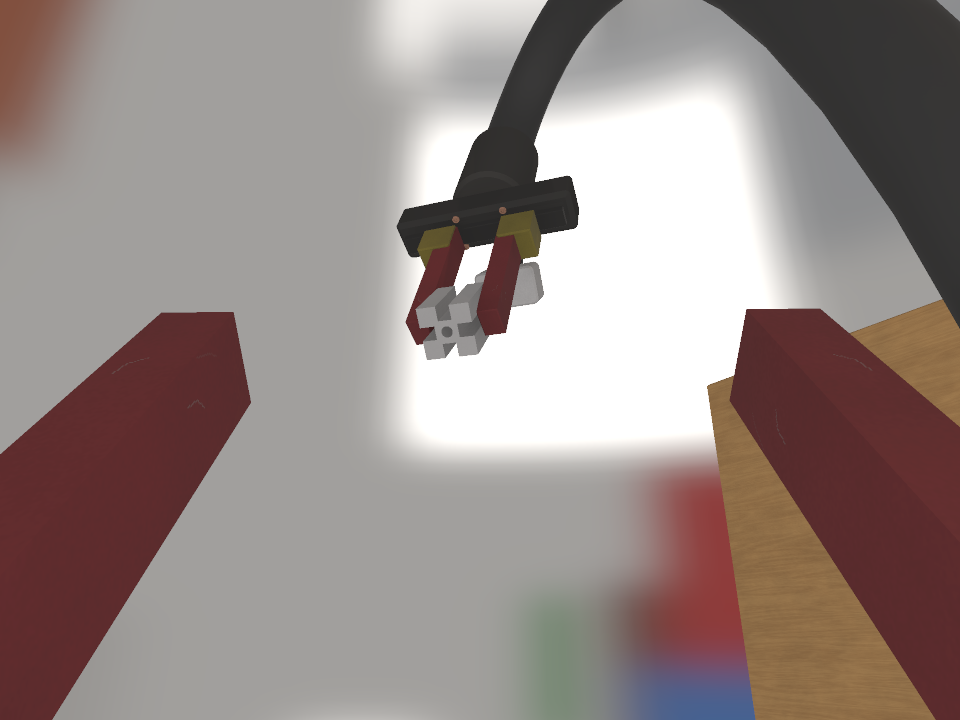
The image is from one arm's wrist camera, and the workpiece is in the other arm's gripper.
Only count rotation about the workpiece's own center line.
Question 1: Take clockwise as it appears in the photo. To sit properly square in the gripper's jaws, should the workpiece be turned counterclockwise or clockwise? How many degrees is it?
Counterclockwise, 2.1°

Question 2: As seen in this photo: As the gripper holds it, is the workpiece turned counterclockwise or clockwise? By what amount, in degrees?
Clockwise, 2.1°
